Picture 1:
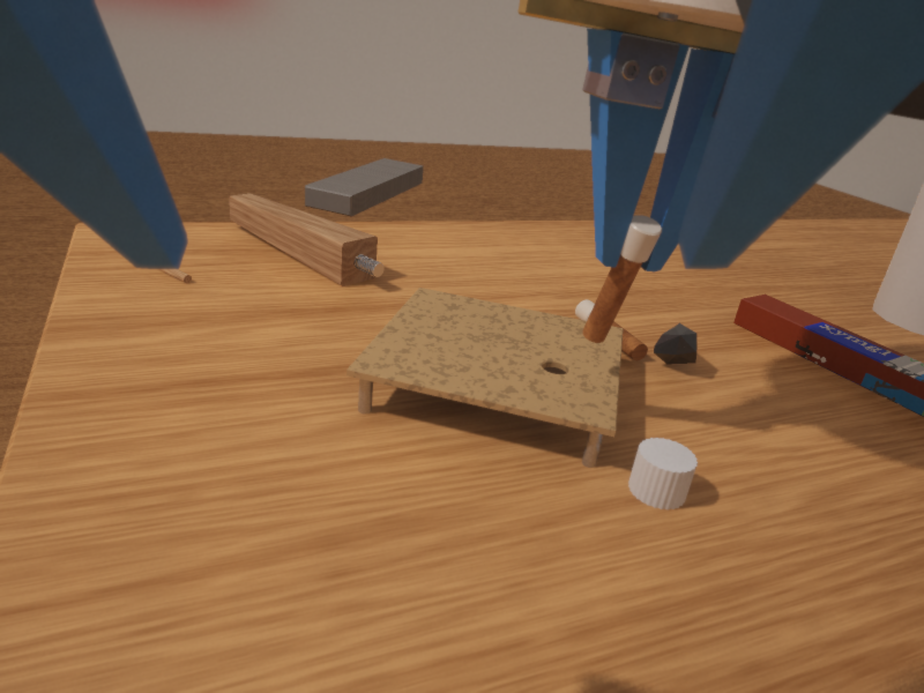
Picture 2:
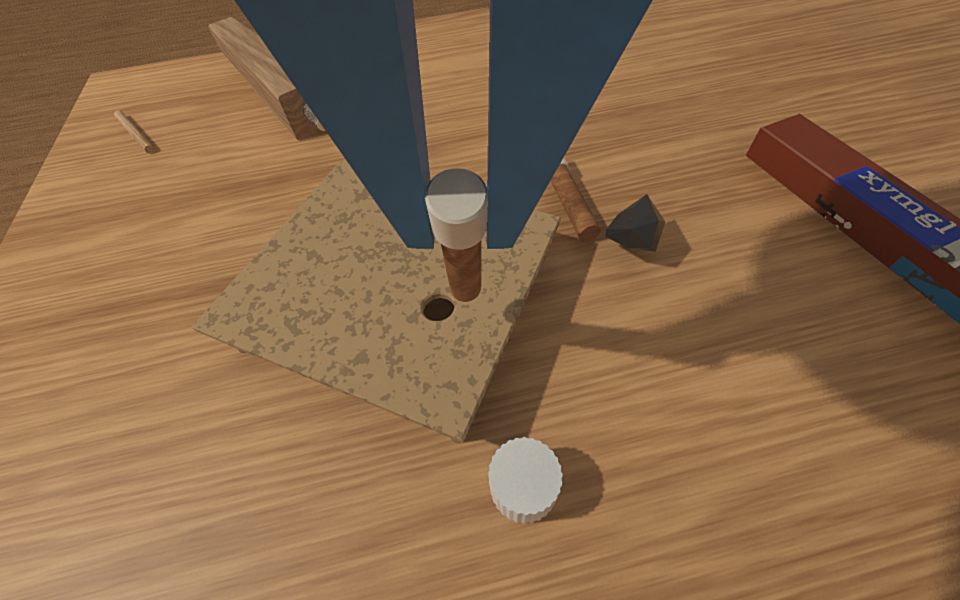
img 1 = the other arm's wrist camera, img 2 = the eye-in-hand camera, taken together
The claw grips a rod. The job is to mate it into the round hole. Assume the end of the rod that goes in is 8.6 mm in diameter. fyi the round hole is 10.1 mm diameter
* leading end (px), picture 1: [593, 334]
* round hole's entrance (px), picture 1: [555, 367]
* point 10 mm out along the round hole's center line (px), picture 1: [560, 343]
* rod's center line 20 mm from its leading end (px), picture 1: [613, 292]
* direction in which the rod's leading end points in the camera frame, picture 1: [-0.21, 0.71, 0.68]
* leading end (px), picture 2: [465, 286]
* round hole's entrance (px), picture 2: [438, 306]
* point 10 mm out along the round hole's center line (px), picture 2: [433, 287]
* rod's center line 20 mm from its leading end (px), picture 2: [462, 258]
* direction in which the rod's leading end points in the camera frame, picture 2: [0.00, 0.30, 0.96]
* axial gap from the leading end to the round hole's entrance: 16.4 mm
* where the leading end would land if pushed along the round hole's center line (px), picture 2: [470, 318]
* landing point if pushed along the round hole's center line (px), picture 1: [584, 374]
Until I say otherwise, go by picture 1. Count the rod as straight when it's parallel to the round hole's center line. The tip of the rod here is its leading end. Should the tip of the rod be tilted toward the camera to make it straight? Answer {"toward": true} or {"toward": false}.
{"toward": true}
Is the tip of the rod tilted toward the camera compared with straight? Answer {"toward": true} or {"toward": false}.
{"toward": false}
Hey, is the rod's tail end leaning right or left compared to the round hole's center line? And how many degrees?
9° right
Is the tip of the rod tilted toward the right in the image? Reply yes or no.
no
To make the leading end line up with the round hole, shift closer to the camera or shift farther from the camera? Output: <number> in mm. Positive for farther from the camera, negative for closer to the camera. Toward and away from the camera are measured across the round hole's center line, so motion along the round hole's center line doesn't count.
0.6
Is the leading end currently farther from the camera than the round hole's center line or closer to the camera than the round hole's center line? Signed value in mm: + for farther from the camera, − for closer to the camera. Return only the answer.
-0.6
